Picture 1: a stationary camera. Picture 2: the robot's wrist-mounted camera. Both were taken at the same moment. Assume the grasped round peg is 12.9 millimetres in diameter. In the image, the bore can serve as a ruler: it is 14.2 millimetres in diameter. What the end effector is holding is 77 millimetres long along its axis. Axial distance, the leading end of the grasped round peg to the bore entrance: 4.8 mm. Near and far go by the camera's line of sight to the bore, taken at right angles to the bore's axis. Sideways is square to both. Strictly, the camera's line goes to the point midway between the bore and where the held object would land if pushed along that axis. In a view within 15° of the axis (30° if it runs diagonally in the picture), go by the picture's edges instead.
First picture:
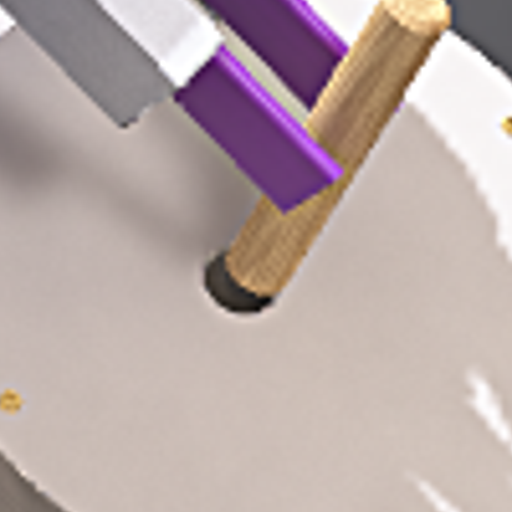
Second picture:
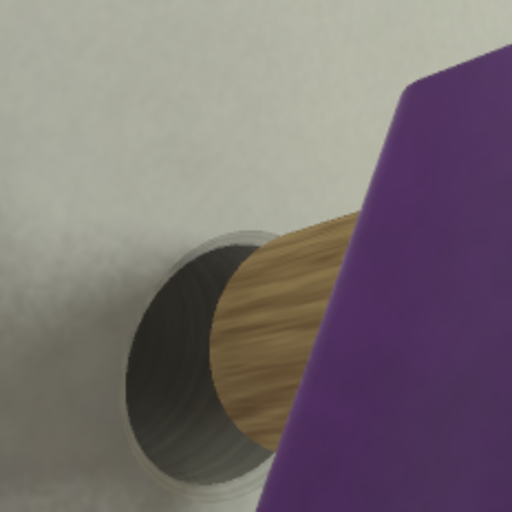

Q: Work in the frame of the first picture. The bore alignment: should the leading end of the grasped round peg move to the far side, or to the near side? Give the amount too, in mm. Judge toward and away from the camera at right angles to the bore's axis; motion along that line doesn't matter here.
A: 0 mm

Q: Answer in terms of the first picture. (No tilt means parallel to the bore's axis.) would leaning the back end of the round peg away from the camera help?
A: no

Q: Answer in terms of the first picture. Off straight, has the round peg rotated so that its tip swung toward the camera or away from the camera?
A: Toward the camera

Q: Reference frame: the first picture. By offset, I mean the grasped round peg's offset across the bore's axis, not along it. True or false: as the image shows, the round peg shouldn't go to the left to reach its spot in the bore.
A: False
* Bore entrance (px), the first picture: (241, 279)
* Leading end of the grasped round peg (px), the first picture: (254, 272)
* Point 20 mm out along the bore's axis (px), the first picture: (266, 227)
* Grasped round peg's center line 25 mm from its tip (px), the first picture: (305, 189)
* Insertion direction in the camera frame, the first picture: [-0.20, 0.53, 0.82]
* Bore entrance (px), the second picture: (238, 362)
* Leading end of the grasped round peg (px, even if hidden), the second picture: (301, 341)
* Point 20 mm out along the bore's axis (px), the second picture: (462, 388)
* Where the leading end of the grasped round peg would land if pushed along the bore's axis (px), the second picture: (253, 336)
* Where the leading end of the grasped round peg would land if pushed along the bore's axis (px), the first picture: (249, 285)

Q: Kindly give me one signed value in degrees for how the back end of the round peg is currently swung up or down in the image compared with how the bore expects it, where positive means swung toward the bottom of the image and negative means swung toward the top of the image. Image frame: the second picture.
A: -7°

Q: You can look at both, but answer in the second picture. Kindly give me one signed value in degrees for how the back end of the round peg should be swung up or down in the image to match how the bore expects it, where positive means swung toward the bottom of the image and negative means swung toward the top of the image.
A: +7°
